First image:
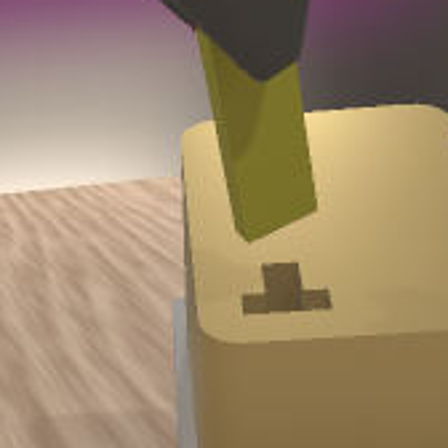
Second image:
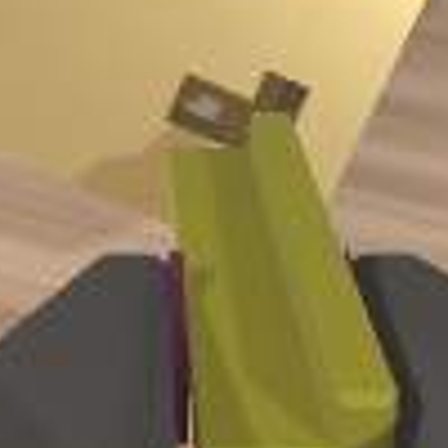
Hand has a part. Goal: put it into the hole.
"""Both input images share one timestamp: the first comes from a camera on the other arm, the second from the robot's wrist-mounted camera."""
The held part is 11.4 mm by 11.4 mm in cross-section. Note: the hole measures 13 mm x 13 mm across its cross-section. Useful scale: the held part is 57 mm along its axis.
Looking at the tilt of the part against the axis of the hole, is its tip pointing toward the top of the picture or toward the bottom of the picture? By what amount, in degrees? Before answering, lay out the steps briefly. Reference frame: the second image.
Tip at (227, 165)
50 mm back along its center line: (284, 425)
If it were straight, that would be at (278, 298)
The difference has a component of 130.8 px toward the bottom of the picture
At about 15.21 px/mm, that's 130.8 / 15.21 = 8.6 mm
Its rear end leans asin(8.6 / 50) = 10° that way, so its tip points toward the top of the picture
So: Up, 10°
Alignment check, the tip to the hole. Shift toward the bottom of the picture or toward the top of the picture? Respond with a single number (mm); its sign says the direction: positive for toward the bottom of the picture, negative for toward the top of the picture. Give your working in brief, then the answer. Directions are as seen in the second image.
Tip at (227, 165), hole at (230, 120)
Gap along the axis ≈ 13.7 mm
Pushed straight in, it lands at (219, 145)
Its miss has a component of 24.9 px toward the bottom of the picture
Scale that way ≈ 9.2 px/mm
Offset = 24.9 / 9.2 = 2.7 mm
So: -2.7
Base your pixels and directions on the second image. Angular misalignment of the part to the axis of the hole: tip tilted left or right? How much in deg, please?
Left, 1°
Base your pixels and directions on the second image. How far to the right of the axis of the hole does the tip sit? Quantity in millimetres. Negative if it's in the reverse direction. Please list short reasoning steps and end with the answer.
Tip at (227, 165), hole at (230, 120)
Gap along the axis ≈ 13.7 mm
Pushed straight in, it lands at (219, 145)
Its miss has a component of 11.2 px left
Scale that way ≈ 9.29 px/mm
Offset = 11.2 / 9.29 = 1.2 mm
So: -1.2
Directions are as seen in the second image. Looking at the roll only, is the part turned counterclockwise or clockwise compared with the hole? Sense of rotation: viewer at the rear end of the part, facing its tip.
Counterclockwise
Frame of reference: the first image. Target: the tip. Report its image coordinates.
(264, 211)
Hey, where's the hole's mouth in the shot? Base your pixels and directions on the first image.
(283, 287)
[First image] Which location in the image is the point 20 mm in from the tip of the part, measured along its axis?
(243, 97)
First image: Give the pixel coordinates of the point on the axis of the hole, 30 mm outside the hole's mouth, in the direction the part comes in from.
(286, 109)
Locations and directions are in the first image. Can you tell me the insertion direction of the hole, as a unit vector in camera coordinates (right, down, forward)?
[0.14, 0.76, 0.64]
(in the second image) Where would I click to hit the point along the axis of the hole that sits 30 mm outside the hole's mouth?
(253, 166)
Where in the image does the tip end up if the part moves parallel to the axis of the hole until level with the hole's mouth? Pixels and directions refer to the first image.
(263, 288)
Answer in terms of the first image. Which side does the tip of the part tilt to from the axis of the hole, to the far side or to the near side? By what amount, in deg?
Far side, 6°
